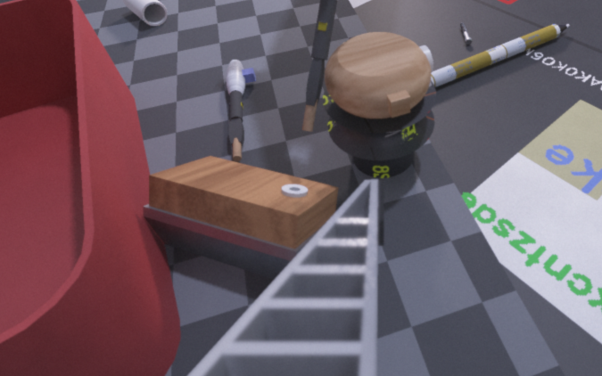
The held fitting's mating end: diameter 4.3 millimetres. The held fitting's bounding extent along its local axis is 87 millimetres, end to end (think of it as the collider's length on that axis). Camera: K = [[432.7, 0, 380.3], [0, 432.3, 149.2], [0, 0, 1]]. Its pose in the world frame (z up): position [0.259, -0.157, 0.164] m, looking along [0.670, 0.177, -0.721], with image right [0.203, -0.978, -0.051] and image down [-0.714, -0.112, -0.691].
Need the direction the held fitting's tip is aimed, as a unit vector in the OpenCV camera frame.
[-0.18, 0.98, 0.10]
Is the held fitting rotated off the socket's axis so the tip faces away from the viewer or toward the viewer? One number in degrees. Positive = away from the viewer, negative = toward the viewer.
-7.8
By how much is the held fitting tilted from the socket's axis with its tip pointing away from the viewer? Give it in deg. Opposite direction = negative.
-7.8
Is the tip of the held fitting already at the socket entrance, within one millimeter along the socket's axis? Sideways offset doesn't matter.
No
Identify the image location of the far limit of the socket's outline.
[295, 186]
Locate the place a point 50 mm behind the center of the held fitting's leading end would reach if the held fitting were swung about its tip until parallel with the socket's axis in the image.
[319, 4]
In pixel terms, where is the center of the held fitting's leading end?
[307, 130]
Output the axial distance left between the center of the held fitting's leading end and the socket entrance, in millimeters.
24 mm
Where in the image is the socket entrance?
[294, 188]
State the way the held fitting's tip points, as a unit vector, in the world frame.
[-0.67, 0.08, -0.74]
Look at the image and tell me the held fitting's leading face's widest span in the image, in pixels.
11 px
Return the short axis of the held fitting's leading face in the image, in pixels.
1 px
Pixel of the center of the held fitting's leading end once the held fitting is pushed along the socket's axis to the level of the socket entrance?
[301, 184]
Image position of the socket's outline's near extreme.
[294, 190]
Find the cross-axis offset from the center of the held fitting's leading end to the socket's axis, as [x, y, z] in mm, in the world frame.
[-5.6, 0.4, 3.8]
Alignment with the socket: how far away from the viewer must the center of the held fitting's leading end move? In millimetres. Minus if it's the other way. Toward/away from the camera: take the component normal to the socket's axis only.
-6
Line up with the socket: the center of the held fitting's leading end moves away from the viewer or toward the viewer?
Toward
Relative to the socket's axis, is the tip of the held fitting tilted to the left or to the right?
Left
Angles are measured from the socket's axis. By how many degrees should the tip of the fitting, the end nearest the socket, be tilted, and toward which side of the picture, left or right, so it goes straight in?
3.7° to the right
